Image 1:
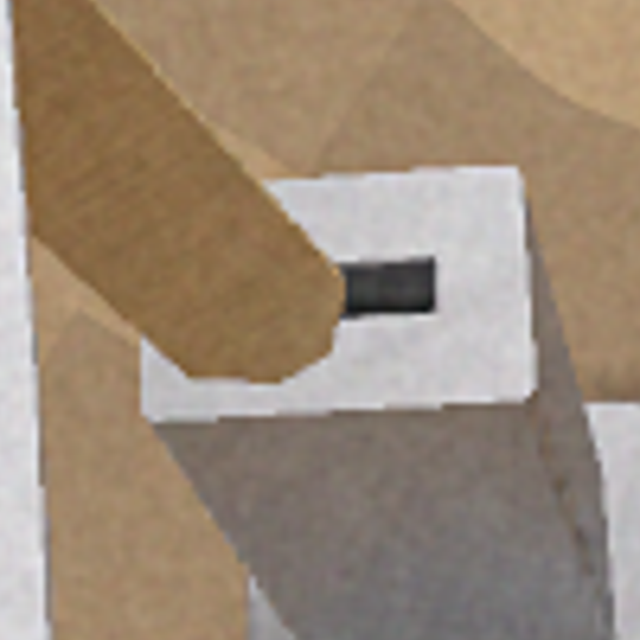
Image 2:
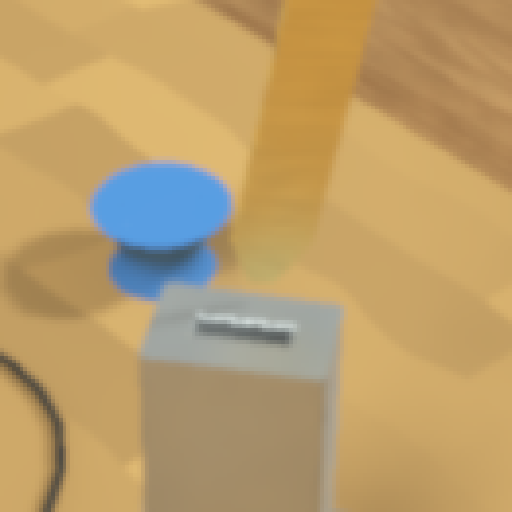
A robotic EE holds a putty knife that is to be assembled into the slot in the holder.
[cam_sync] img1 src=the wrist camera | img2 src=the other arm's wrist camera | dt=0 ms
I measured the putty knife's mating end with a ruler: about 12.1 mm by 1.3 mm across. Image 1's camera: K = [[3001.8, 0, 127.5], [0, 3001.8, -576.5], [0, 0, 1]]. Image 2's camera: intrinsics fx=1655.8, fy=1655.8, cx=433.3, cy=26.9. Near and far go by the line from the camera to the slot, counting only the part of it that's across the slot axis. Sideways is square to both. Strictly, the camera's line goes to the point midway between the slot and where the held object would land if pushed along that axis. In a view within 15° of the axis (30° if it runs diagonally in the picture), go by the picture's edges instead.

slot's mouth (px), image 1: (331, 291)
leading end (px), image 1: (303, 364)
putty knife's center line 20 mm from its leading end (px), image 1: (199, 258)
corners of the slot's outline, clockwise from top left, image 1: (230, 272), (433, 259), (435, 310), (230, 323)
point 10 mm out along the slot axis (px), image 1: (308, 240)
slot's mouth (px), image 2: (243, 330)
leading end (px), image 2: (262, 281)
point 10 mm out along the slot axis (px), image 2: (244, 277)
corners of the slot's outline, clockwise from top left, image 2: (197, 315), (294, 328), (289, 344), (192, 332)
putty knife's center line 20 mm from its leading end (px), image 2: (287, 179)
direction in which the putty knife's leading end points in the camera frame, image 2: [-0.23, 0.81, 0.55]
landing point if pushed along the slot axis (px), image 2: (261, 302)
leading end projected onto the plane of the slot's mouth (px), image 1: (313, 384)
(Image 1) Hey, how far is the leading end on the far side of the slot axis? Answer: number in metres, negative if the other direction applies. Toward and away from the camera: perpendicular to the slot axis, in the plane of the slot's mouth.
-0.0053
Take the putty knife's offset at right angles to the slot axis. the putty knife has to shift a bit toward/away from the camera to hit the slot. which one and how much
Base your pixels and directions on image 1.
away, 5.3 mm
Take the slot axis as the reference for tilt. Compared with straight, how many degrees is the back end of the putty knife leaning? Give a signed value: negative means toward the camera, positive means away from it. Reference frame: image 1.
+5°
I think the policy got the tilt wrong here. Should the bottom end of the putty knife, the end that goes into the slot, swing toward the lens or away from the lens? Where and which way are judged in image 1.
away
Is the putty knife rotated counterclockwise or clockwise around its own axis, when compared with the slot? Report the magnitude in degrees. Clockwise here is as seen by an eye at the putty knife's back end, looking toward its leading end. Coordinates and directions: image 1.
24 deg counterclockwise
